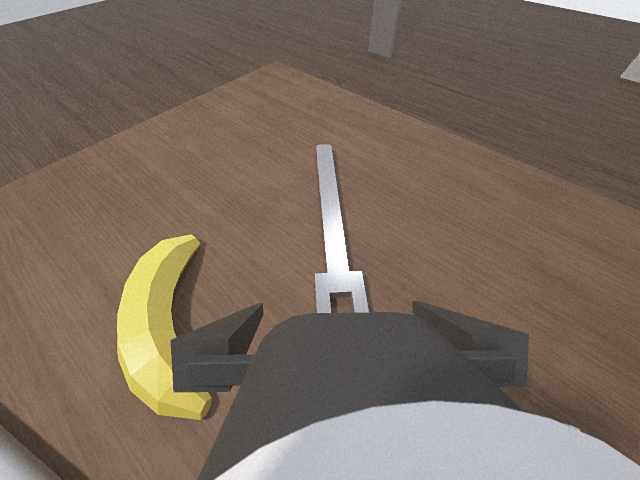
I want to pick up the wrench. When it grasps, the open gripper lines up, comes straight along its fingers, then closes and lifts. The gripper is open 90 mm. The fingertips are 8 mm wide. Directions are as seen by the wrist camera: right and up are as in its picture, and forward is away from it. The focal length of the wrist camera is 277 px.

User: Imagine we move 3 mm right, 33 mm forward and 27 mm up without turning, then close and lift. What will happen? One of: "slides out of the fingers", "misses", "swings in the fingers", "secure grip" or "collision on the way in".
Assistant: misses

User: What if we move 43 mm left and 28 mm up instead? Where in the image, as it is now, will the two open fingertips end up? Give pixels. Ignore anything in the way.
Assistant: [191, 262] and [341, 260]

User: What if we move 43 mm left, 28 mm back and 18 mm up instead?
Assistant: [165, 287] and [344, 284]
